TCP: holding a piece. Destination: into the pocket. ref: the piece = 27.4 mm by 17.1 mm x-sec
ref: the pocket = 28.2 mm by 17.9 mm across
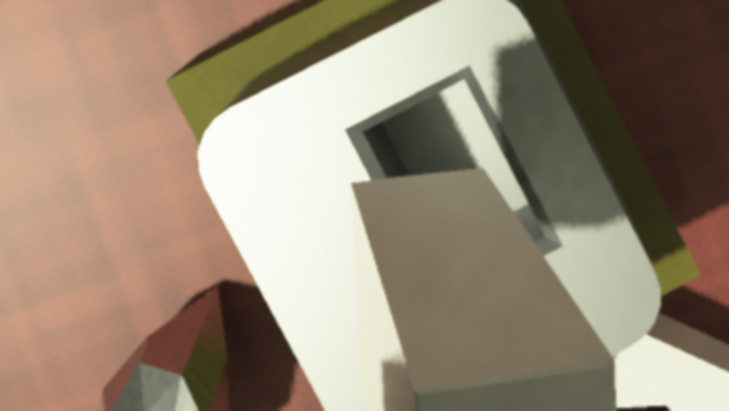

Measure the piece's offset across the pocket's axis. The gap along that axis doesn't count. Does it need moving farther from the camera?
No.
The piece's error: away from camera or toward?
Away from the camera.
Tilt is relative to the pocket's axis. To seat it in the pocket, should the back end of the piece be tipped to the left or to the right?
left
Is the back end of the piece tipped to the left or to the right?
right
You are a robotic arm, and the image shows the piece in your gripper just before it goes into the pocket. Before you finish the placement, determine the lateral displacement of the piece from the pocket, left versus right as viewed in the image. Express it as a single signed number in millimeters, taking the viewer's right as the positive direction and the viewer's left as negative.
-3.5 mm
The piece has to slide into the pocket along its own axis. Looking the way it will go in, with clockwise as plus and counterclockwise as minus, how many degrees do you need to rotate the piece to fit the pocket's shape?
-24°
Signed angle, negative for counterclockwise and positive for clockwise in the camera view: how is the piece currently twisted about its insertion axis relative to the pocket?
24°
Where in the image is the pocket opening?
(454, 188)
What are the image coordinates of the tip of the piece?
(422, 278)
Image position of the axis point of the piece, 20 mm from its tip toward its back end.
(448, 343)
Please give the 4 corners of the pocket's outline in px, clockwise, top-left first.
(361, 134), (464, 82), (546, 240), (444, 293)
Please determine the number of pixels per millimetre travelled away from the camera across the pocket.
6.3
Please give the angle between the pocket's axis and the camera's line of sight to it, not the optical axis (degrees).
16°
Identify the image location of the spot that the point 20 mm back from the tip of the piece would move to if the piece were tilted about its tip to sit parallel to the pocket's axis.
(416, 341)
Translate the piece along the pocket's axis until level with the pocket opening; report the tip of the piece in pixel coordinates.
(430, 199)
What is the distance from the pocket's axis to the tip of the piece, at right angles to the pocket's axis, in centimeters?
0.41 cm
